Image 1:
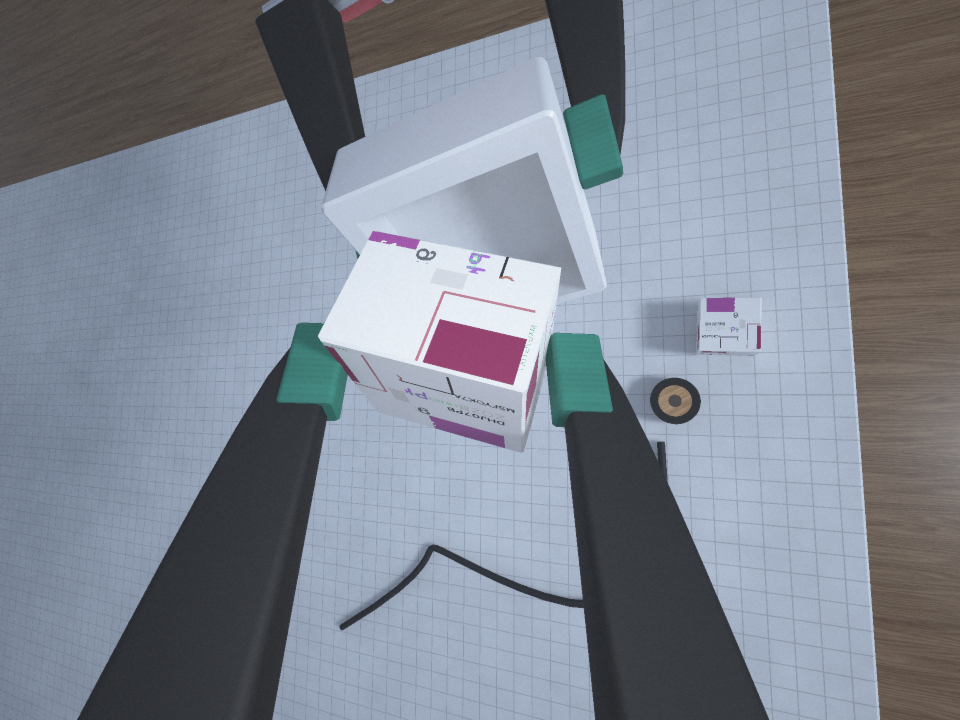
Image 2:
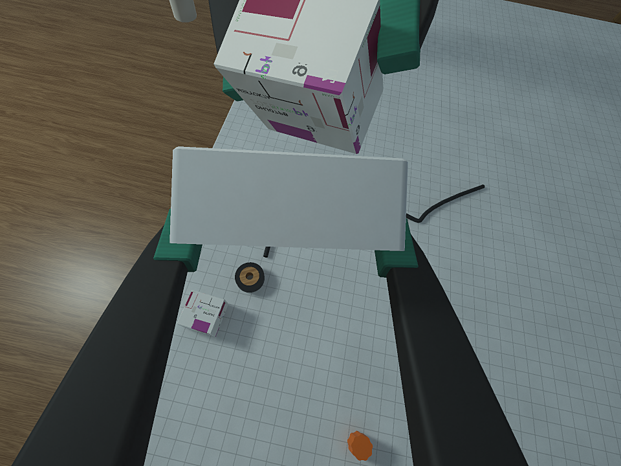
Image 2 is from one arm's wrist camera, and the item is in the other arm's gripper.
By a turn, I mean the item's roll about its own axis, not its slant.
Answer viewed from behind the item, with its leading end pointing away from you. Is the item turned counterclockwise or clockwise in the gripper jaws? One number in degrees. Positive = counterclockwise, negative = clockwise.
9

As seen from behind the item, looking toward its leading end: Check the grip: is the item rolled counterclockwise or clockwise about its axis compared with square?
counterclockwise
